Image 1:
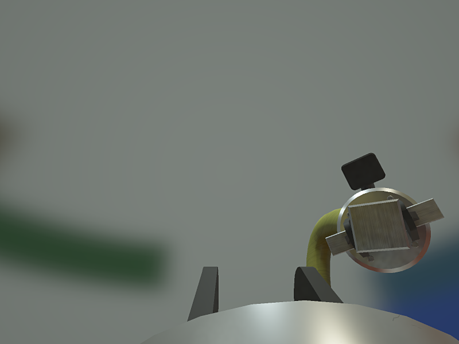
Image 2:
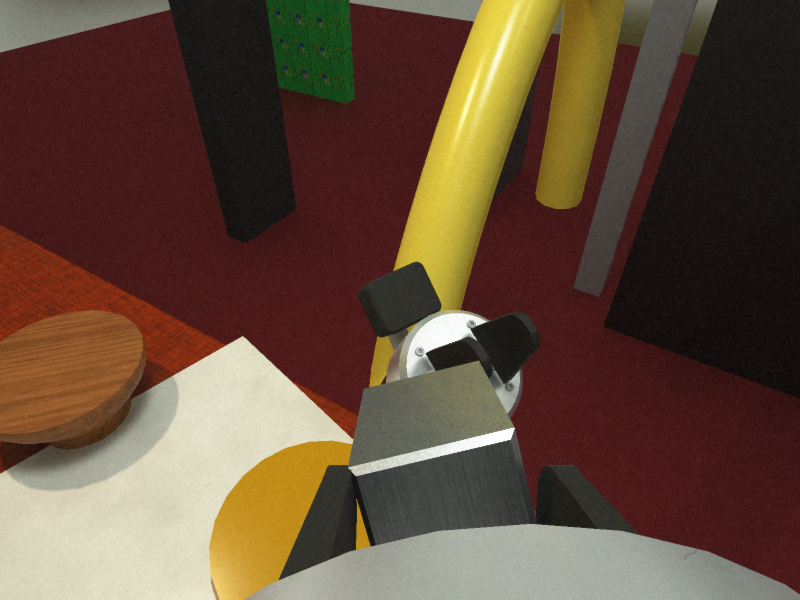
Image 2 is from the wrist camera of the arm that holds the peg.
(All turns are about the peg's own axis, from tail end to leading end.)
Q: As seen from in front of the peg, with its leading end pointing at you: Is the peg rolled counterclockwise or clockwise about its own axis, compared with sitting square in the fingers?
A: clockwise
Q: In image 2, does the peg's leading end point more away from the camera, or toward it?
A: away
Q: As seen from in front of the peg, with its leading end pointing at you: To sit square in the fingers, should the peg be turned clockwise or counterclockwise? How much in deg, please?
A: 14° counterclockwise
